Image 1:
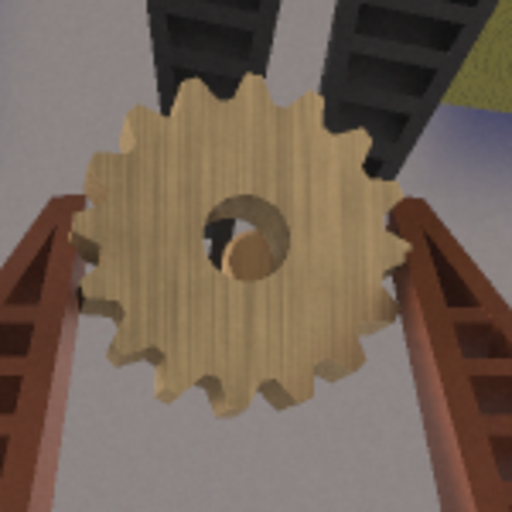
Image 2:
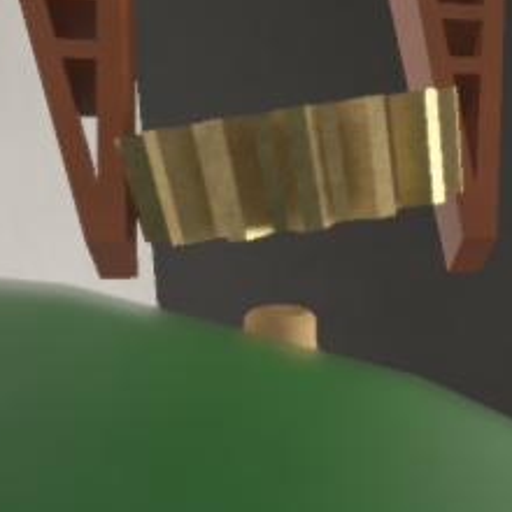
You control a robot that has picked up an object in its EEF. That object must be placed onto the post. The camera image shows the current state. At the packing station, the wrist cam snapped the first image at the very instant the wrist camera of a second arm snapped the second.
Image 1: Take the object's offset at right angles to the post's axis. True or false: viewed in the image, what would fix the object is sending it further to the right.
True
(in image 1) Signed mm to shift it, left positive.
-3.9 mm
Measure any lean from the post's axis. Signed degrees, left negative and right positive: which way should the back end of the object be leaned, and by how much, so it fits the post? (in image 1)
-8.7°
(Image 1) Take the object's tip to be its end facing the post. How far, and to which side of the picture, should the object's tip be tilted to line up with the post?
8.7° to the right
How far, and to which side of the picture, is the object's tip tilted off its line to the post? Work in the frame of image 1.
8.7° to the left
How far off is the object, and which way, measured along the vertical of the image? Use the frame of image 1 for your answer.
2.5 mm toward the bottom
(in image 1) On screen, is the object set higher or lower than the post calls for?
lower
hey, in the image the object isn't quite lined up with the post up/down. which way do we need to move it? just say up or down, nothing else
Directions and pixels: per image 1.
up
